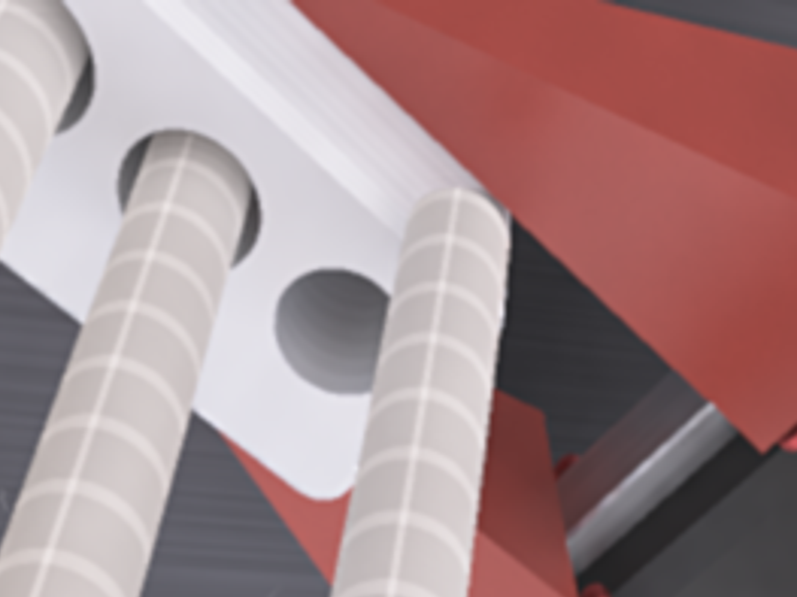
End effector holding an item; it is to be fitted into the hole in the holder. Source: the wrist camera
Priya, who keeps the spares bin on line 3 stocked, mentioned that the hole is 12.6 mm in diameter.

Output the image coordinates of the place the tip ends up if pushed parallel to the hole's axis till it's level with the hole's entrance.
[457, 237]
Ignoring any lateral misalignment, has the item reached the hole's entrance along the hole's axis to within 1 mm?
yes
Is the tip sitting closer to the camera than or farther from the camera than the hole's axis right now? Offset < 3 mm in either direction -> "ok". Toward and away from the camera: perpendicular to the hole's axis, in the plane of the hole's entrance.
closer
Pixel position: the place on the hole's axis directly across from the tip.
[340, 337]
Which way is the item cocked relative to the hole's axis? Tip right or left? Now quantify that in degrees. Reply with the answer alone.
right, 1°
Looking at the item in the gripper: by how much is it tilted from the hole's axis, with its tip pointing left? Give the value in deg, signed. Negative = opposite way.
-1
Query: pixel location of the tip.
[456, 241]
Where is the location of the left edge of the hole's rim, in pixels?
[273, 317]
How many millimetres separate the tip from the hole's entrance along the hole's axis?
0.7 mm
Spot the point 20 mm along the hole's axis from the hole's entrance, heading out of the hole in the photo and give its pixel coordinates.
[317, 456]
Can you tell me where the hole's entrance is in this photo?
[340, 333]
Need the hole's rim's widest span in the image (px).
140 px
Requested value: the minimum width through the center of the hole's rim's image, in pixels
121 px
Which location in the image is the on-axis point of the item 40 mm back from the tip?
[414, 507]
